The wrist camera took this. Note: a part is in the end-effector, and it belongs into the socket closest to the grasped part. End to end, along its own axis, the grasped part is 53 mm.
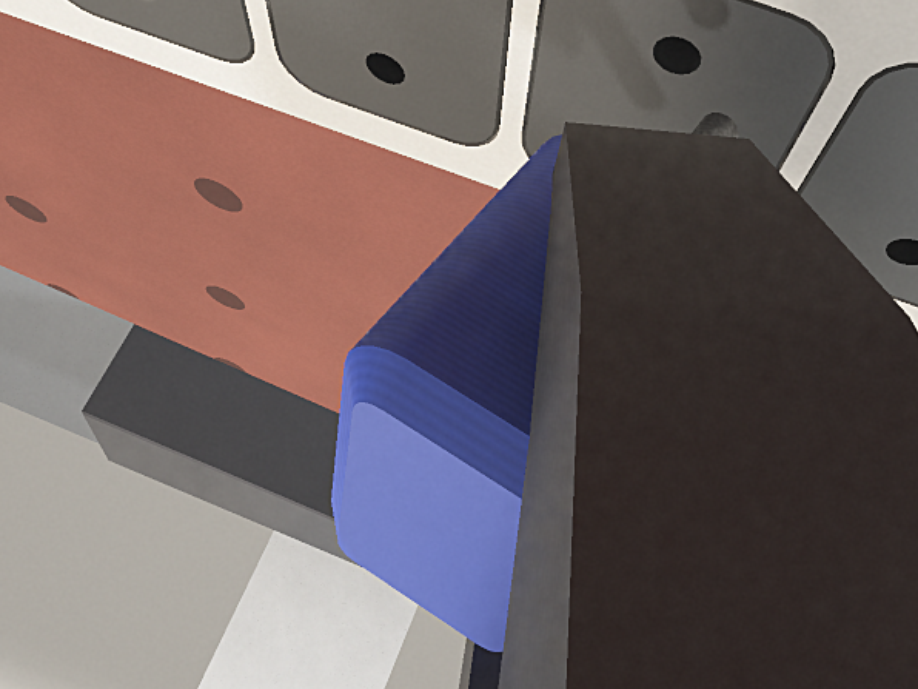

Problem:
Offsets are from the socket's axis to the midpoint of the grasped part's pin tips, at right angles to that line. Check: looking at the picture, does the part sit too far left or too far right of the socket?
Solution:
Too far right
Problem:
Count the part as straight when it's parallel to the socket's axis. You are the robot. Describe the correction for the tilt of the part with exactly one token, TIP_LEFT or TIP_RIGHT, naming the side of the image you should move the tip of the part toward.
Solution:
TIP_LEFT
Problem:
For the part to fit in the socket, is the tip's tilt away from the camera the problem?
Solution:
Yes
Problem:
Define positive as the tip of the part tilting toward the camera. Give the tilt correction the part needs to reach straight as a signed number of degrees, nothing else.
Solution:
12.8
